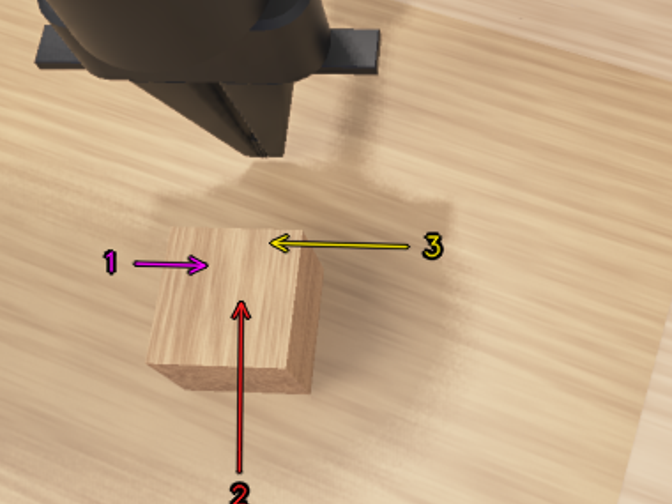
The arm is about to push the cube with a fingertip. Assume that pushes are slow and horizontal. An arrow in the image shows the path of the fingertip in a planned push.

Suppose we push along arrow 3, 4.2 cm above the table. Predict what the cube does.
It slides, and turns counterclockwise by about 25° (seen from above).
